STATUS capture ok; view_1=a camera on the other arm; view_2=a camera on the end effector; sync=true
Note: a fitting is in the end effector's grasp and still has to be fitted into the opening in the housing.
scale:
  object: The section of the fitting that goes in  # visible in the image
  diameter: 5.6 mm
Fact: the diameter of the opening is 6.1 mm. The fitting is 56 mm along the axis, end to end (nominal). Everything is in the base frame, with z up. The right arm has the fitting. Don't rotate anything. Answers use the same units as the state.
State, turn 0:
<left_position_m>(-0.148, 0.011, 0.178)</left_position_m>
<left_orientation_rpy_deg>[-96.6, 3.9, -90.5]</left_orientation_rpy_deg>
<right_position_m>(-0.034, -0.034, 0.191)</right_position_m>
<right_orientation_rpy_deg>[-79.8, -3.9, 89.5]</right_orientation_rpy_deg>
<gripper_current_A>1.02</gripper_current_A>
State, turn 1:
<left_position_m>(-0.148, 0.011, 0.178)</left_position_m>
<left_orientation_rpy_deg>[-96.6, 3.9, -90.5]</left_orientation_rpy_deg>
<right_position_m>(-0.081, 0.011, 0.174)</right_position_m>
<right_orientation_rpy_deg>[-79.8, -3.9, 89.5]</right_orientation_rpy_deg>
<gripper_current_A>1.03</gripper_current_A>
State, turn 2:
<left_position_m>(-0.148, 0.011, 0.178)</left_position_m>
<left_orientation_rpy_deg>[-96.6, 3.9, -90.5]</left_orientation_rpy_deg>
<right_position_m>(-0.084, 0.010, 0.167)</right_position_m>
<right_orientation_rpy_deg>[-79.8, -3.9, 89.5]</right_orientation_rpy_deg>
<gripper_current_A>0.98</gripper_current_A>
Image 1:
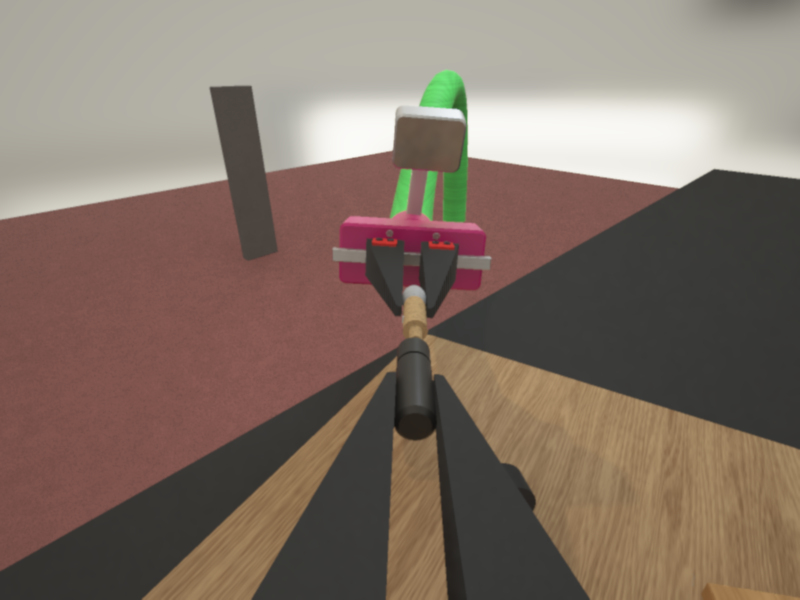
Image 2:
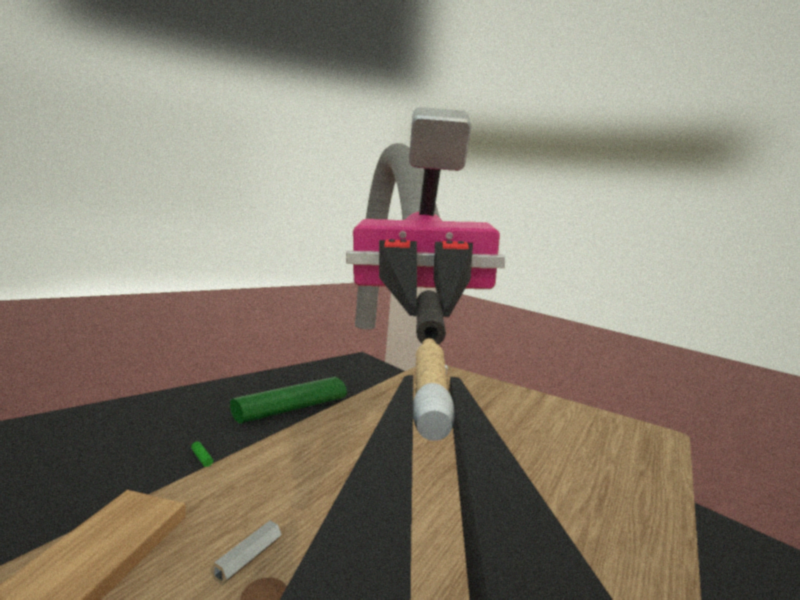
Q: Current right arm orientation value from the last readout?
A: [-79.8, -3.9, 89.5]

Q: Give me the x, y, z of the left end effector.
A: (-0.148, 0.011, 0.178)
